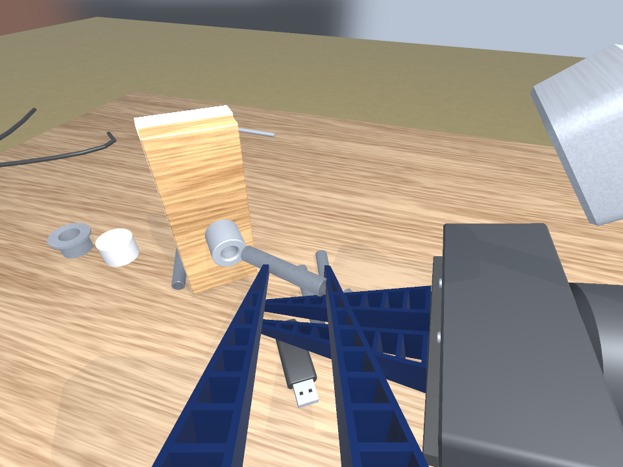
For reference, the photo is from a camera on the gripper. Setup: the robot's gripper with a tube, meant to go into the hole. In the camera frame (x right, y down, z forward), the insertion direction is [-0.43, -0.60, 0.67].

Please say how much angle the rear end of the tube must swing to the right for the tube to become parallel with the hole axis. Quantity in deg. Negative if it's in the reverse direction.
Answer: -30
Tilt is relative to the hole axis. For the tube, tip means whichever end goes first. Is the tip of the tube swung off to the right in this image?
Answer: No.
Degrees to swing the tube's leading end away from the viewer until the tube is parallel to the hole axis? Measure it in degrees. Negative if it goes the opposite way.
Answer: -3
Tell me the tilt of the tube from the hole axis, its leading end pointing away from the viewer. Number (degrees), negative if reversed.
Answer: 3
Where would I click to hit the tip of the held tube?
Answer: (246, 253)
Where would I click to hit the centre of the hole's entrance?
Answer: (230, 253)
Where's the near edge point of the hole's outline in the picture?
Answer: (227, 248)
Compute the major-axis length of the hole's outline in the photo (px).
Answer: 17 px
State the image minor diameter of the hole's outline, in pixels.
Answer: 12 px
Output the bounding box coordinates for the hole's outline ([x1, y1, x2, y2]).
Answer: [221, 247, 238, 259]
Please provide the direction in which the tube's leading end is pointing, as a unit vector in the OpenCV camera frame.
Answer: [-0.82, -0.29, 0.50]
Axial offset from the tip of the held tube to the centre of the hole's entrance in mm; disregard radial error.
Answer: 5 mm
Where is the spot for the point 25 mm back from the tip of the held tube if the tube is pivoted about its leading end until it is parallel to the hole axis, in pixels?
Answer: (260, 283)
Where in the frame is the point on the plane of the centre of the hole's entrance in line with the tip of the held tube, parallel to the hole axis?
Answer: (244, 247)
